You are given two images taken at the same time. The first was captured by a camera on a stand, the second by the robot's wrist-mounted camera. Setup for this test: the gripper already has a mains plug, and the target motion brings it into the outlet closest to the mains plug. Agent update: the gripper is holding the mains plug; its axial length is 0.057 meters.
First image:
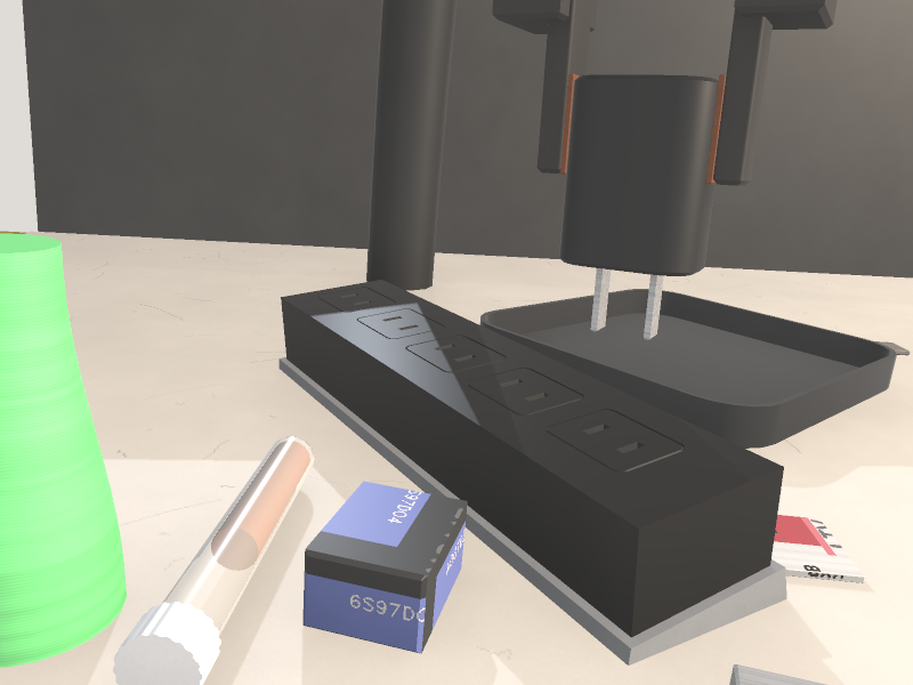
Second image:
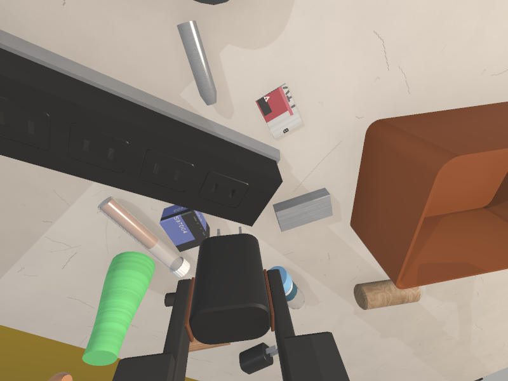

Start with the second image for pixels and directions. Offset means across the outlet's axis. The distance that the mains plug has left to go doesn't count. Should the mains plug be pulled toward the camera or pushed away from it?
pulled
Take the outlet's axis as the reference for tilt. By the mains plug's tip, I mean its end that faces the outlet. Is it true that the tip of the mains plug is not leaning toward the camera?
Yes
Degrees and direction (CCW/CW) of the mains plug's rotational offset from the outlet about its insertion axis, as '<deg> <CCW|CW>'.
29 CCW
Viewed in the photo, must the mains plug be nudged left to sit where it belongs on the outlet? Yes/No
Yes
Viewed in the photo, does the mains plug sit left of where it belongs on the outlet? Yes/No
No
